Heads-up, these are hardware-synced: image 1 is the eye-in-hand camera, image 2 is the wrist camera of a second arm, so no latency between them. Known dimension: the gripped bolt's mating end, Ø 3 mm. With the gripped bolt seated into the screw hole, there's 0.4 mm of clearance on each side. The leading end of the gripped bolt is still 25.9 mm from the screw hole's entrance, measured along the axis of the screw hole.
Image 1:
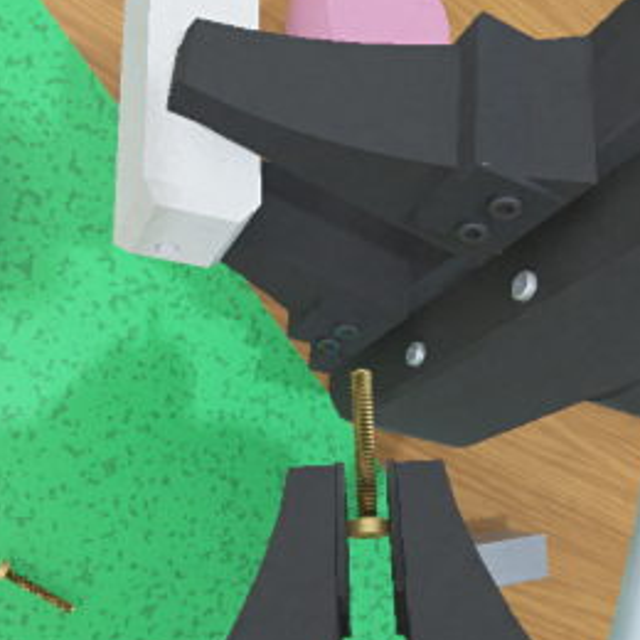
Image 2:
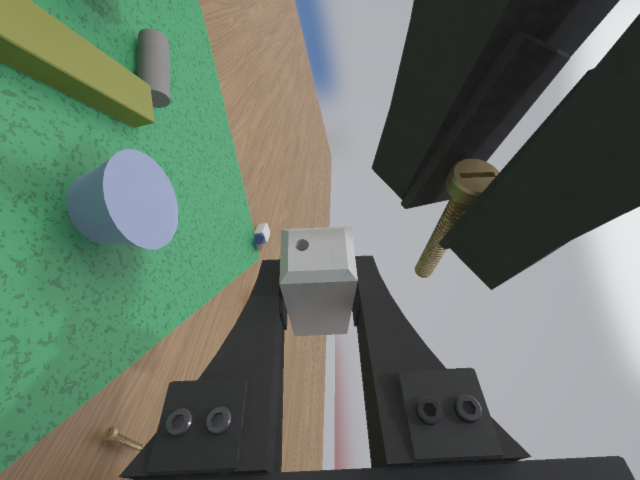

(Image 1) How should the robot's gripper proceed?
Move the gripped bolt 28.9 mm left and 12.4 mm away from the camera. Then slide it straight in.
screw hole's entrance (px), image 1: [167, 248]
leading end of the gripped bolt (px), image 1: [360, 373]
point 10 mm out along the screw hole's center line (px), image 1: [165, 305]
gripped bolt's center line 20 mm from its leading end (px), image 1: [367, 513]
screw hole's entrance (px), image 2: [302, 245]
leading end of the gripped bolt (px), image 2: [422, 270]
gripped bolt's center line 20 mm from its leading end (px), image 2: [466, 193]
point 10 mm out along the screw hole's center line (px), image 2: [299, 224]
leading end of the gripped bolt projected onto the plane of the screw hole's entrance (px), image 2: [395, 320]
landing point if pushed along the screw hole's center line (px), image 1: [353, 210]
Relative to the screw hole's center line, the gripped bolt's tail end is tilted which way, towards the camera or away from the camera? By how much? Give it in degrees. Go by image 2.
0 deg
